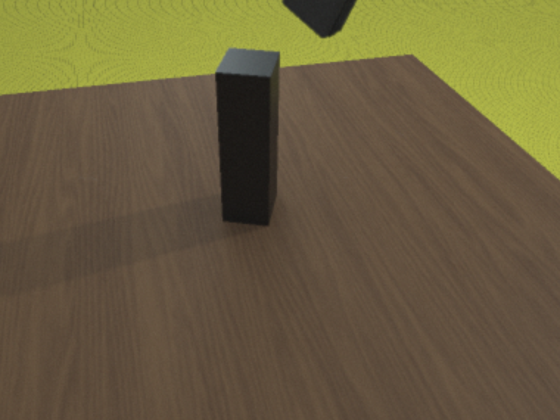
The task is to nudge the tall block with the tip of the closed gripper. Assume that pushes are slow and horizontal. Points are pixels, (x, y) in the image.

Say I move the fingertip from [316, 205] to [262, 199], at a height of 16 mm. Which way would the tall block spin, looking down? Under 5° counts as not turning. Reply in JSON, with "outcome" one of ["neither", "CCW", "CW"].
{"outcome": "CW"}
